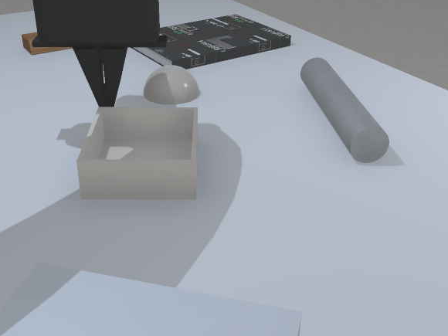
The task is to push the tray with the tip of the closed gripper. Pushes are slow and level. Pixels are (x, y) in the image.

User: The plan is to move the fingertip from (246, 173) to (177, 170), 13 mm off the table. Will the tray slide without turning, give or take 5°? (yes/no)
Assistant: no
